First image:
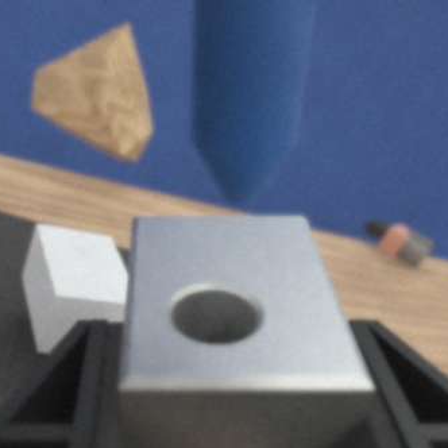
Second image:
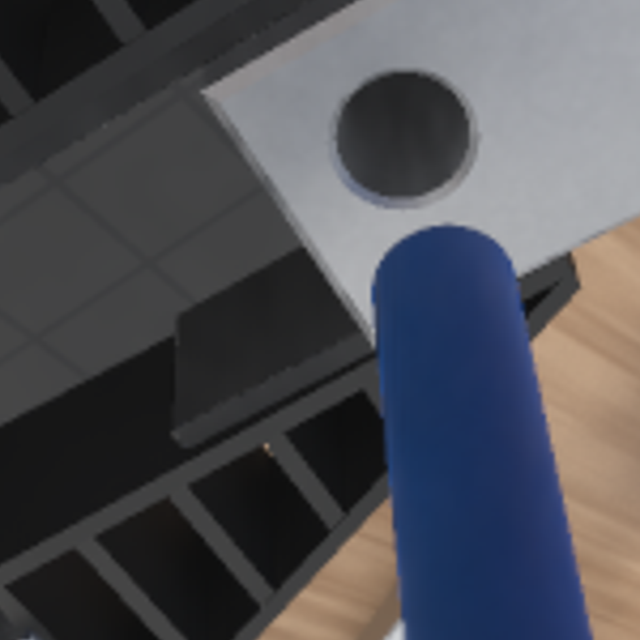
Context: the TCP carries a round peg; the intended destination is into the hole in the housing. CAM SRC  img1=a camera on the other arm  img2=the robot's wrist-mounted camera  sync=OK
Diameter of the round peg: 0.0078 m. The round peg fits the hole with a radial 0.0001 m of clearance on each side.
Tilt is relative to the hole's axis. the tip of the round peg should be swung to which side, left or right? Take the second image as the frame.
right

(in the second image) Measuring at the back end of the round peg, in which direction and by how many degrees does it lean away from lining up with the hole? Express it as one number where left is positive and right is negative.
-2°

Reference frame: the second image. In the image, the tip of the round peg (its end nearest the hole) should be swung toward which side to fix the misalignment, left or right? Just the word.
right

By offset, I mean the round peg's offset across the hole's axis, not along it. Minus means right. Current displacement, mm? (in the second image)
-1.4 mm

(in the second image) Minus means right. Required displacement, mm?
1.4 mm

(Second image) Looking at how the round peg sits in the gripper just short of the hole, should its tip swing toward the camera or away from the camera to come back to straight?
Its tip should swing 2° toward the camera.

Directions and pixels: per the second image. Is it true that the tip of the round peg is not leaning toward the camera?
Yes

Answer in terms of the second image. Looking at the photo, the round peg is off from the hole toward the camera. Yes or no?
No

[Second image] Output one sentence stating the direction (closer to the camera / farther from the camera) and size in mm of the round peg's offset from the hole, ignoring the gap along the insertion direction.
The round peg is 0.8 mm farther from the camera.
